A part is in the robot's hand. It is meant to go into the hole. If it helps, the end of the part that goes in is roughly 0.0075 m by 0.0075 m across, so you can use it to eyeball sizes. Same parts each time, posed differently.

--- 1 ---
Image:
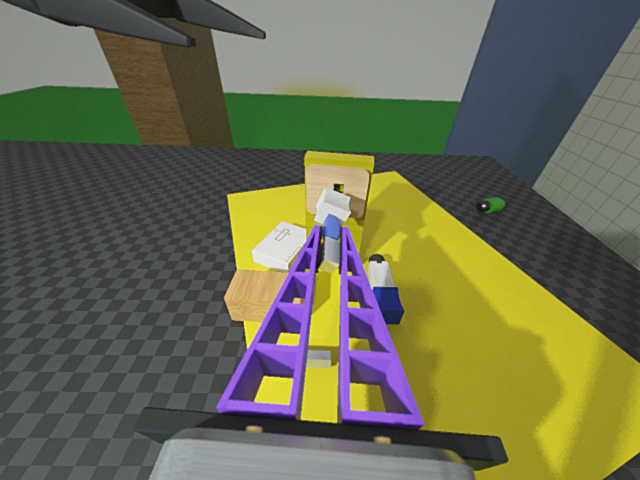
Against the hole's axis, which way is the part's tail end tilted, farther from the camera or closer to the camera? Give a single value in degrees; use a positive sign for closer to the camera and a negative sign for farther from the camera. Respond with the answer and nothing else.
-2
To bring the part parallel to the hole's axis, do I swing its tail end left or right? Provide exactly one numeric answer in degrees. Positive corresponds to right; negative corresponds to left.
-3
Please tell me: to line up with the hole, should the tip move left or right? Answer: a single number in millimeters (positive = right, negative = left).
3
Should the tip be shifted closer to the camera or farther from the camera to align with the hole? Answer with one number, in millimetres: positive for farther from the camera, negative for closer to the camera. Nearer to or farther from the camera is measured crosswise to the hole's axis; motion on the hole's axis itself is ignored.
2
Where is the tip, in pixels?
(333, 195)
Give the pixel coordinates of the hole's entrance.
(338, 188)
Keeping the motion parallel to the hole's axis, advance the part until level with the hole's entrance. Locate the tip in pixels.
(335, 185)
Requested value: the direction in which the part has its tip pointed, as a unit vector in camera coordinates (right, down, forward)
[0.06, -0.66, 0.75]

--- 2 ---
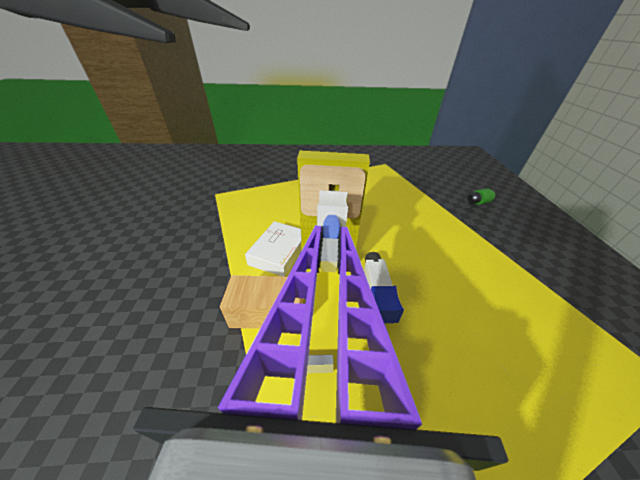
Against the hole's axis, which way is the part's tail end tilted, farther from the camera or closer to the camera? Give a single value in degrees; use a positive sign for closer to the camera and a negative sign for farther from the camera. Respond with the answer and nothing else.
0
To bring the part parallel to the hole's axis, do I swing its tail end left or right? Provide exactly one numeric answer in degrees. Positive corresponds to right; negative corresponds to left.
0
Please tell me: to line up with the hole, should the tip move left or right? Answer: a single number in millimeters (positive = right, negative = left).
0
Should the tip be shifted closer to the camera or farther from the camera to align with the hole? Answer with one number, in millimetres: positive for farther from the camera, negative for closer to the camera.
0
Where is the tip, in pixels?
(333, 195)
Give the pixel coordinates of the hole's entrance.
(333, 189)
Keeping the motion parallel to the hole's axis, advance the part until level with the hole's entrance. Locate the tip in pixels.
(333, 189)
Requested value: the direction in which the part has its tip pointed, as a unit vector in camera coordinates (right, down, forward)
[0.06, -0.66, 0.75]

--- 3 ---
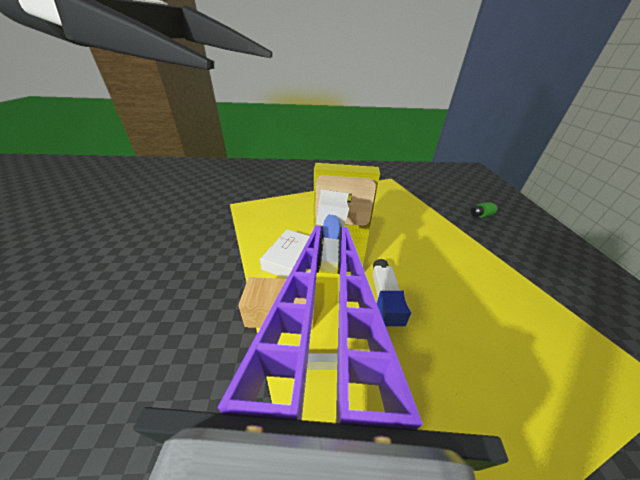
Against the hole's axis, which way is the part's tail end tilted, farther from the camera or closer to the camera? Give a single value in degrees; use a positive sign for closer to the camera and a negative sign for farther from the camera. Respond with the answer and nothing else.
-3
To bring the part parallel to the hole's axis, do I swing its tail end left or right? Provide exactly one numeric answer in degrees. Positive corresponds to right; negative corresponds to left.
-1
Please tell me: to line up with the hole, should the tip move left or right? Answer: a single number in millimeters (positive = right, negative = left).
11
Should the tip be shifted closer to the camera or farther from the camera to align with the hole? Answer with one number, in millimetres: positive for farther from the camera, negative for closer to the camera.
14
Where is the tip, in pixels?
(333, 195)
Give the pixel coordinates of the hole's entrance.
(346, 197)
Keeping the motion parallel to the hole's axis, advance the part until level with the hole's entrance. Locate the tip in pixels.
(334, 182)
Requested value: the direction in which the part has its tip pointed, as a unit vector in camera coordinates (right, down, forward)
[0.06, -0.66, 0.75]

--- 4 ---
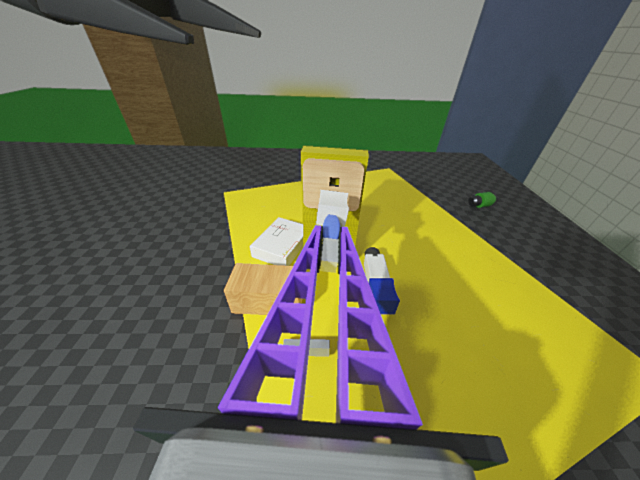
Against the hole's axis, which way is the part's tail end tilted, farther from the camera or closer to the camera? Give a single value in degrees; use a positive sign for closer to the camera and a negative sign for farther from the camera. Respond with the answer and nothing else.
-2
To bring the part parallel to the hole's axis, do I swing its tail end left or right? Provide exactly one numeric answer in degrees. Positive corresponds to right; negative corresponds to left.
-2
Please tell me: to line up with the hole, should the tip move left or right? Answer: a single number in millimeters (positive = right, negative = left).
-1
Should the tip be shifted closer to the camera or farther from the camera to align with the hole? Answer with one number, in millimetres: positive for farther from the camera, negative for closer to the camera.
1
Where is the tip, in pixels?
(333, 195)
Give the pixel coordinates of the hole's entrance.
(334, 182)
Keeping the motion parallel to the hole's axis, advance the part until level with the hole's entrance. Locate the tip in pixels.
(335, 180)
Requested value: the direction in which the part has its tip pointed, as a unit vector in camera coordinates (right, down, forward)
[0.06, -0.66, 0.75]

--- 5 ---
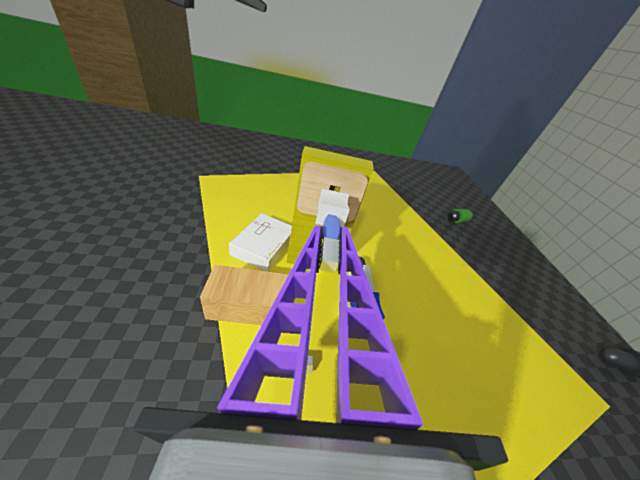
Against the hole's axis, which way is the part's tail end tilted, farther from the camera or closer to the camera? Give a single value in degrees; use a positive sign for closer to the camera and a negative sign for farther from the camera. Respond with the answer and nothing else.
0
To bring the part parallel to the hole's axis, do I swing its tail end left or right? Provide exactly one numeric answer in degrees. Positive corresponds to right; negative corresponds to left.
0
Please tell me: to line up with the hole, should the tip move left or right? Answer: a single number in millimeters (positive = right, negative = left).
0
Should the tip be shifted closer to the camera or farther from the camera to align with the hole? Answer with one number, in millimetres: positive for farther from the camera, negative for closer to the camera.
0
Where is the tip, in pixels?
(333, 195)
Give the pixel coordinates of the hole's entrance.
(334, 190)
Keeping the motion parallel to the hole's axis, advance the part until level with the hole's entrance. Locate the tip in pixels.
(333, 190)
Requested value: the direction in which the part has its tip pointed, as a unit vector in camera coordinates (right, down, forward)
[0.06, -0.66, 0.75]

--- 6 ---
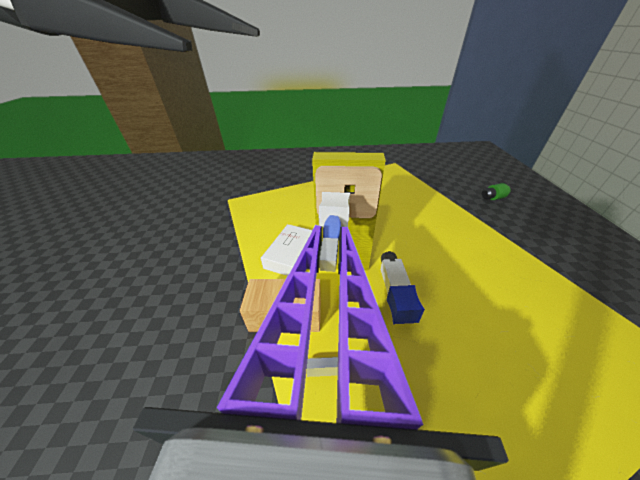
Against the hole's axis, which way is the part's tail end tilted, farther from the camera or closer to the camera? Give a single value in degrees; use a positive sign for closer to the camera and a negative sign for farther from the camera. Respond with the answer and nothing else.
1
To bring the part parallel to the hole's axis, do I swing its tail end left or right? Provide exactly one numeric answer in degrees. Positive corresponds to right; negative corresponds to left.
2
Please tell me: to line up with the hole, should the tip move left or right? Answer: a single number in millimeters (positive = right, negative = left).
10
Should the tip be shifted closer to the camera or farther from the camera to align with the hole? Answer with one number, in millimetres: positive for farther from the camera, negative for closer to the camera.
-1
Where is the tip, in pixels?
(336, 196)
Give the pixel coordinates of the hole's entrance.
(349, 189)
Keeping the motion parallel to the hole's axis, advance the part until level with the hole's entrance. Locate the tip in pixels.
(336, 190)
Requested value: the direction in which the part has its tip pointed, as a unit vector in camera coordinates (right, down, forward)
[0.10, -0.64, 0.76]

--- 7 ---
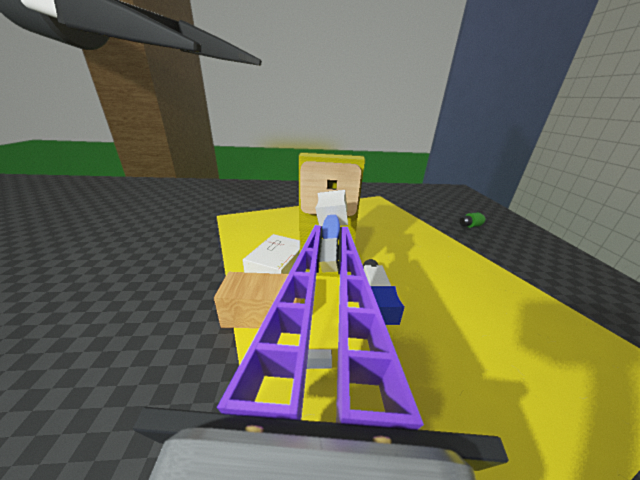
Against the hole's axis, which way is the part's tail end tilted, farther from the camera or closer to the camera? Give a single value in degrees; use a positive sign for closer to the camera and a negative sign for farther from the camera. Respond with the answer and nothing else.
-12
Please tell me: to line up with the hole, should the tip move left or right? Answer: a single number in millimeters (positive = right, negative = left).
-2
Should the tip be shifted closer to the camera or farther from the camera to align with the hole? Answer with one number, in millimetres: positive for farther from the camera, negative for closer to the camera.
0
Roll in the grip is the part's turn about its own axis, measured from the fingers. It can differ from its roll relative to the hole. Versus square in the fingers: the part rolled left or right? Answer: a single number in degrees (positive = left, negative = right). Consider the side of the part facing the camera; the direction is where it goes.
11
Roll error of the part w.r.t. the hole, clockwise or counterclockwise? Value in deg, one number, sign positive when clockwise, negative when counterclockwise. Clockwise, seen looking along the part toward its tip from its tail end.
-11
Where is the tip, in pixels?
(333, 195)
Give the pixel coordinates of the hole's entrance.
(331, 184)
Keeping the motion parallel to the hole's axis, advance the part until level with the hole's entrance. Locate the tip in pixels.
(334, 185)
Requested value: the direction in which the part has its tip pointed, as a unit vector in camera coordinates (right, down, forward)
[0.06, -0.66, 0.75]

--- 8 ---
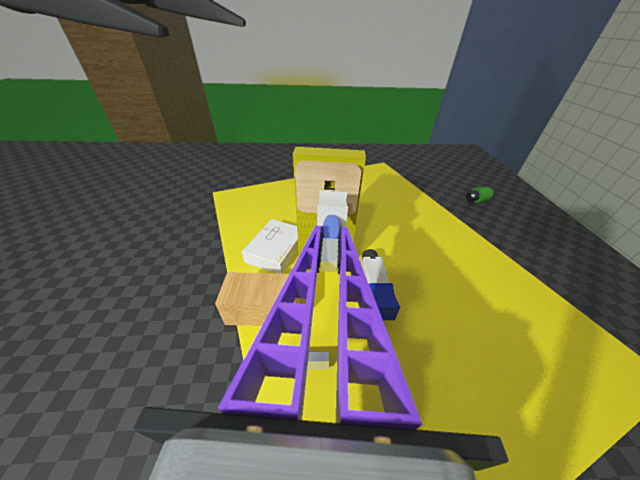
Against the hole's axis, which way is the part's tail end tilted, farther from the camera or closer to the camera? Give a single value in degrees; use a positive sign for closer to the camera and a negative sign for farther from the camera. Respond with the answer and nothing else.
0
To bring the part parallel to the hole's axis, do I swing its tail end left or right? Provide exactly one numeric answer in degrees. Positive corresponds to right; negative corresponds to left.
0
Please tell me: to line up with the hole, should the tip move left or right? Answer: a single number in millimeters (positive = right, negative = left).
-4
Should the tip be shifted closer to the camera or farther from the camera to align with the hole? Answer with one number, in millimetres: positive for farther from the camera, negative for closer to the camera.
-2
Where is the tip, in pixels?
(333, 195)
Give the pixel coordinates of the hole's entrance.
(329, 185)
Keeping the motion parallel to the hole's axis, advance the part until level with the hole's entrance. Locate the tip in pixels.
(333, 188)
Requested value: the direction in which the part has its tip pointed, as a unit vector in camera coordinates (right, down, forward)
[0.06, -0.66, 0.75]
